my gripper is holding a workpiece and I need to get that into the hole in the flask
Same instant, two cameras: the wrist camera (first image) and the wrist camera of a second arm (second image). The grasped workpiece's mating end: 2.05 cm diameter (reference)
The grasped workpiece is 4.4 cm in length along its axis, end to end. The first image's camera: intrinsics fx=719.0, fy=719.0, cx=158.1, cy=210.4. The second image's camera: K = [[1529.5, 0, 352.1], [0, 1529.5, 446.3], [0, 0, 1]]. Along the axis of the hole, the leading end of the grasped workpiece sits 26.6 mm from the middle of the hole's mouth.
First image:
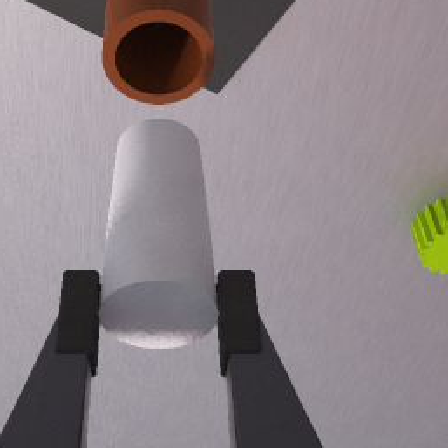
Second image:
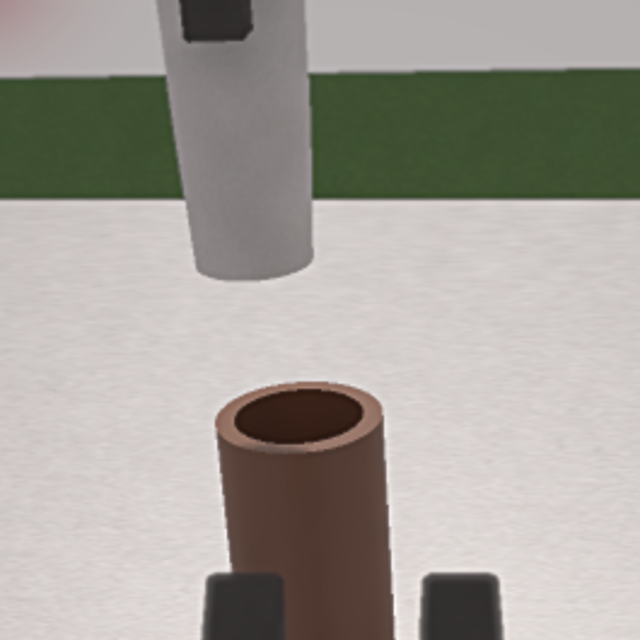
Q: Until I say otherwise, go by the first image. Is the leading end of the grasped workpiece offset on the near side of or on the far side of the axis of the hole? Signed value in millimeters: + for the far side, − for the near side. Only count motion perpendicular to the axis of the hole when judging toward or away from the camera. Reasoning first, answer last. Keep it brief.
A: The first image: tip at (158, 150), hole at (158, 59)
The second image: tip at (254, 261), hole at (299, 415)
Let g be the gap along the axis, d the offset away from the first image's camera, and s the offset to the right in the first image
s ≈ 0.0 mm
In the first image it looks 19.6 mm out along the axis: 0.58 g + 0.81 d = 19.6
In the second image it looks 24.5 mm out along the axis: 0.91 g + 0.08 d - 0.41 s = 24.5
Solving: g = 26.5 mm, d = 5.2 mm
So: +5.2
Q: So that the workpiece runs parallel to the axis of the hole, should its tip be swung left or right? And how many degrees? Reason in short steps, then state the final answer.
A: Tip at (158, 150)
30 mm back along its center line: (158, 255)
If it were straight, that would be at (158, 255)
The difference has a component of 0.0 px left
At about 5.16 px/mm, that's 0.0 / 5.16 = 0.0 mm
Its back end leans asin(0.0 / 30) = 0° that way
So: 0 deg
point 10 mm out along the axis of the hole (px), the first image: (158, 85)
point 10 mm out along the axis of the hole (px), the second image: (294, 359)
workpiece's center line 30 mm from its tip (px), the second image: (236, 67)
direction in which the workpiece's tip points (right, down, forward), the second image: [0.06, 0.90, 0.44]
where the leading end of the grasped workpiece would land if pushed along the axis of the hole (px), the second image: (268, 415)
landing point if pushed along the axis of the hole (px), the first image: (158, 76)
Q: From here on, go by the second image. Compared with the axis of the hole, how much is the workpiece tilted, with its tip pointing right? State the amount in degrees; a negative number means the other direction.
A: 0
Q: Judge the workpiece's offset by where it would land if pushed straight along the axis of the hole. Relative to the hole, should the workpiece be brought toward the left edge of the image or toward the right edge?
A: It should be brought toward the right edge.
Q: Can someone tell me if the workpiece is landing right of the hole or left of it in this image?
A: It's landing left of it.
